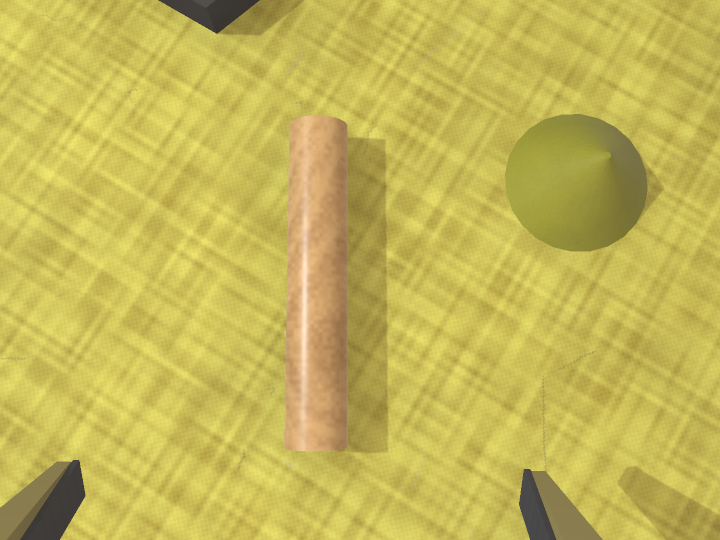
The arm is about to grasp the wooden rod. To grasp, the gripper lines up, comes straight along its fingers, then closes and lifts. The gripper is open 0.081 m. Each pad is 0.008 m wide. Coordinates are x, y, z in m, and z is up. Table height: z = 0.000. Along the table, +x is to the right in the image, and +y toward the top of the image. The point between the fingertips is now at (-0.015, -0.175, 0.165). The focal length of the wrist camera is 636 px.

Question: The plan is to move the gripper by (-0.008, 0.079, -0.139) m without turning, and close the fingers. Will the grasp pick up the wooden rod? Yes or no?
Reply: No

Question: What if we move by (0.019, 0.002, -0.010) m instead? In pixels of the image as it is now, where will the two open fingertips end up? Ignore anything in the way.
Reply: (201, 458) and (603, 466)
